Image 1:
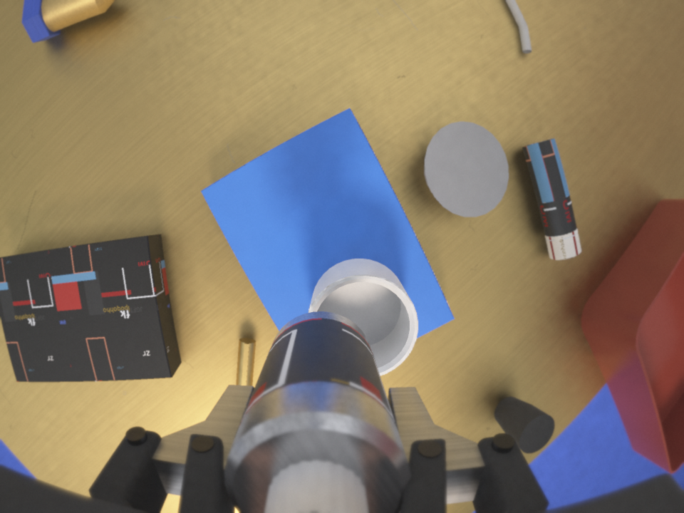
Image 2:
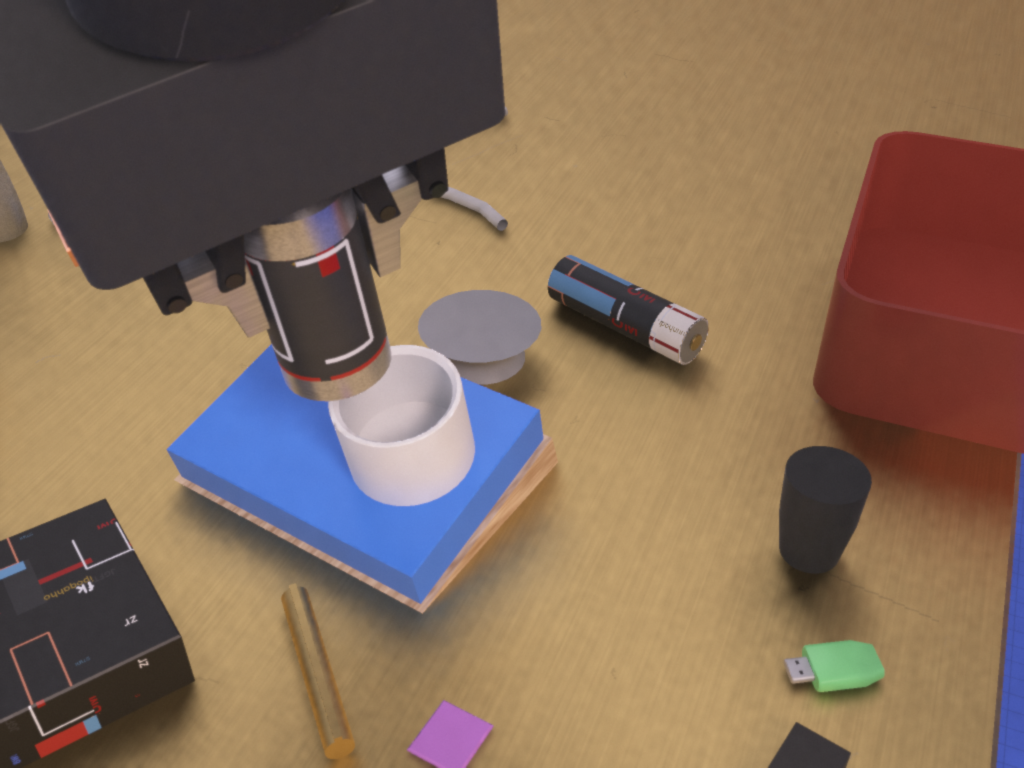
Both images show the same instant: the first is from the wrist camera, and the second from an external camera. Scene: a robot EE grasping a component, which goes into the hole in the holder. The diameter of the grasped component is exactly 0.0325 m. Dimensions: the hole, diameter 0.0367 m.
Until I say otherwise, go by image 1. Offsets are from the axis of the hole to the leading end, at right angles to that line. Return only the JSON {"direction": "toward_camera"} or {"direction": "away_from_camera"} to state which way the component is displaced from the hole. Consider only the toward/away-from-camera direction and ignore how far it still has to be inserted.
{"direction": "away_from_camera"}

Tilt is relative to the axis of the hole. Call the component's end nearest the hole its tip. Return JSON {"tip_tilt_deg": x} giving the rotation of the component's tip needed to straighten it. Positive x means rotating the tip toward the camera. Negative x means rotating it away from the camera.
{"tip_tilt_deg": 4}

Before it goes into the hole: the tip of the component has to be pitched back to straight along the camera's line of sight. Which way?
Toward the lens

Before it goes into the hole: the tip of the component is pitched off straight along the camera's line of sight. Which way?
Away from the lens

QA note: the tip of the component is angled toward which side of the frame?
Left

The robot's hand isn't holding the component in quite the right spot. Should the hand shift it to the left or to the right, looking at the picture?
It should shift it to the right.

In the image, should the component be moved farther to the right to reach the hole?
Yes
